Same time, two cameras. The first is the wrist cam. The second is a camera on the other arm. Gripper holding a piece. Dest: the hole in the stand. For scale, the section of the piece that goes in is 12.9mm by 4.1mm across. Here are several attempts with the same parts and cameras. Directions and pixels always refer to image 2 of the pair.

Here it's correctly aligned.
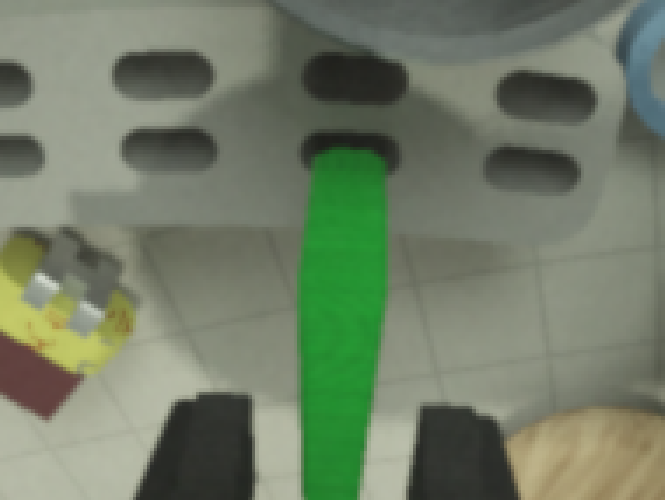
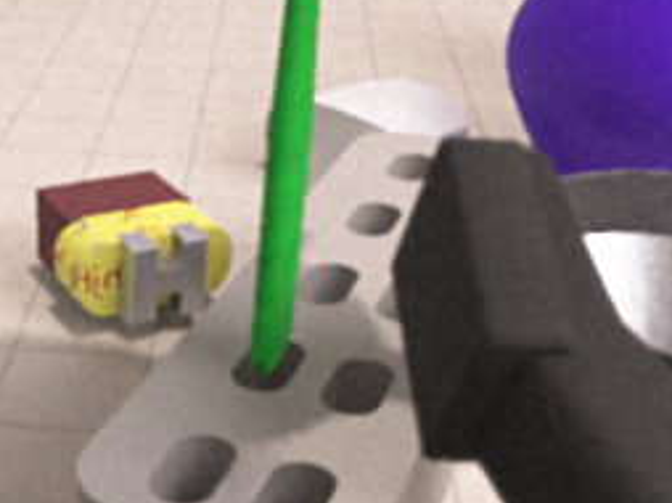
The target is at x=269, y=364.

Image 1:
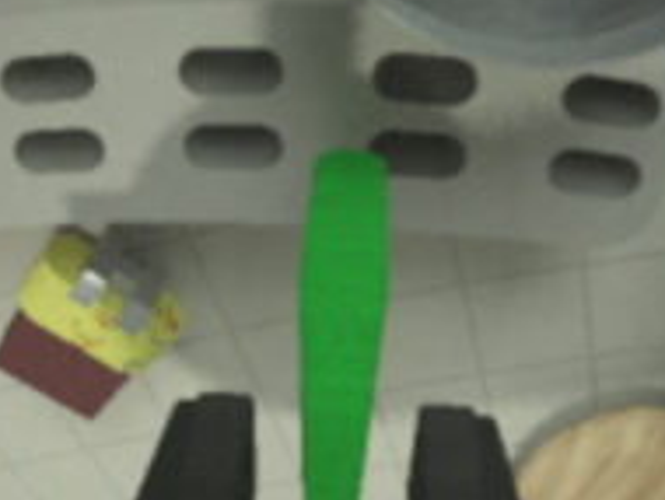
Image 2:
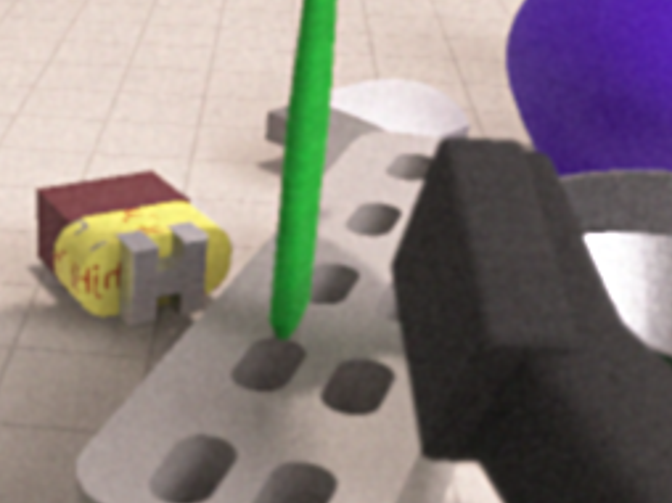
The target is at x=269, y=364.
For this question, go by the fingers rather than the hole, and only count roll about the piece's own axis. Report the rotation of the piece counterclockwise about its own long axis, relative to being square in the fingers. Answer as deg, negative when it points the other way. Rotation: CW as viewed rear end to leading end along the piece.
-0.9

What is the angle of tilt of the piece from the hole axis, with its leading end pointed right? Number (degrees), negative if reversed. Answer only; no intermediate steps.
0.0

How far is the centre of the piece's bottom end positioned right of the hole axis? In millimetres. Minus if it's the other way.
+2.5

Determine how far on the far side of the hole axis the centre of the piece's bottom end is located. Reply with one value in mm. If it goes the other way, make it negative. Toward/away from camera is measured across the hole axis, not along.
+11.6

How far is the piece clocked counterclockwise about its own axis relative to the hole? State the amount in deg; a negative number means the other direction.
-1.3
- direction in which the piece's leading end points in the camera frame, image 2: [0.00, 0.88, 0.48]
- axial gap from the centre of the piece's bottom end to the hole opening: 0.4 mm

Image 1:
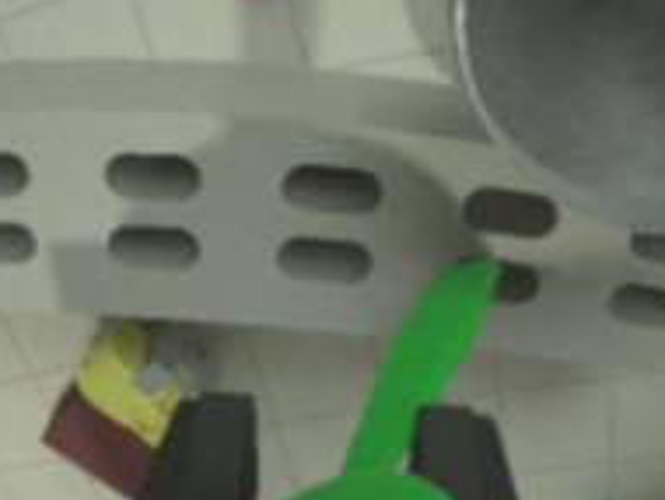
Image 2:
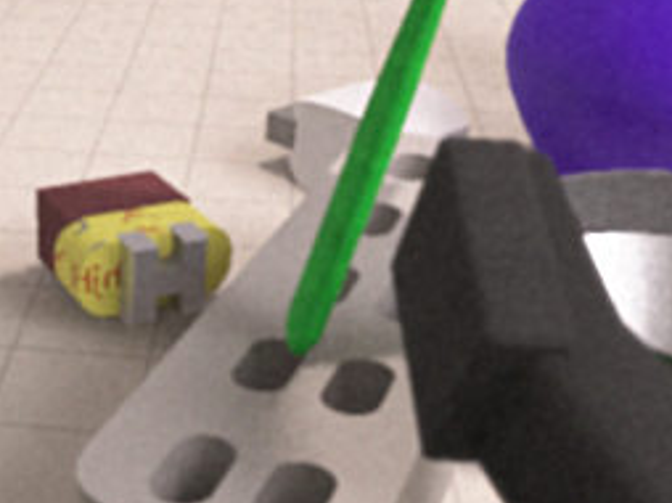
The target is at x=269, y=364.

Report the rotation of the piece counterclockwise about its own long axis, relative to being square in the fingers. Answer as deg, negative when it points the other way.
+22.2

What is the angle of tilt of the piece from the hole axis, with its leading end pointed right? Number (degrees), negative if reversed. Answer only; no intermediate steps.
-14.5

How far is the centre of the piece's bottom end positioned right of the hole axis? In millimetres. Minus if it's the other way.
+4.0

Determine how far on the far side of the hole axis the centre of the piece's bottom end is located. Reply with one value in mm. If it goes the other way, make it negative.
+4.8

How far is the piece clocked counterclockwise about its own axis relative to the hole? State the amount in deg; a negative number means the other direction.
+26.9
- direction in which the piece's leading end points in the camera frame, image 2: [-0.29, 0.90, 0.32]
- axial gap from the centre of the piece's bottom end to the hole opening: 1.0 mm
